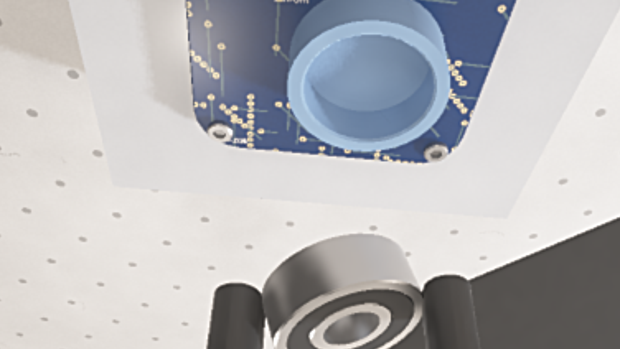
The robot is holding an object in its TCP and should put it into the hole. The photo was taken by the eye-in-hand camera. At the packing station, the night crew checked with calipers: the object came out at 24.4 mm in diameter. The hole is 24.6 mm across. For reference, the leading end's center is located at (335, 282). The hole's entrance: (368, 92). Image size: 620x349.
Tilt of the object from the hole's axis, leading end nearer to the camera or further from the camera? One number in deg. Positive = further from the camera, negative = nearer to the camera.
-0.5
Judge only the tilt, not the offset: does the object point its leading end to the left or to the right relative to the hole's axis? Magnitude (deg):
16.6° left
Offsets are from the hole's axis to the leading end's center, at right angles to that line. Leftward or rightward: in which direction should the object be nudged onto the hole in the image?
Rightward
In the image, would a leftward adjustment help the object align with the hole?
No
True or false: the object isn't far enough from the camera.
False
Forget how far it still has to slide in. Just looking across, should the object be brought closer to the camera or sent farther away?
closer
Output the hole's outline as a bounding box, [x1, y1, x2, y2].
[303, 36, 433, 140]
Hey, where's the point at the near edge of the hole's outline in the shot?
(369, 36)
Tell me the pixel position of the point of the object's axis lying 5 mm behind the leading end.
(344, 307)
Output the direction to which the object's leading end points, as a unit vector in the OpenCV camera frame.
[-0.31, -0.76, 0.57]
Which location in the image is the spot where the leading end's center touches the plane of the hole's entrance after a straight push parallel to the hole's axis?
(335, 124)
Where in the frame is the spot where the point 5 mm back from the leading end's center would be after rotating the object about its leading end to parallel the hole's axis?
(335, 309)
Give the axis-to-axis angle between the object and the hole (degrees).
16.6
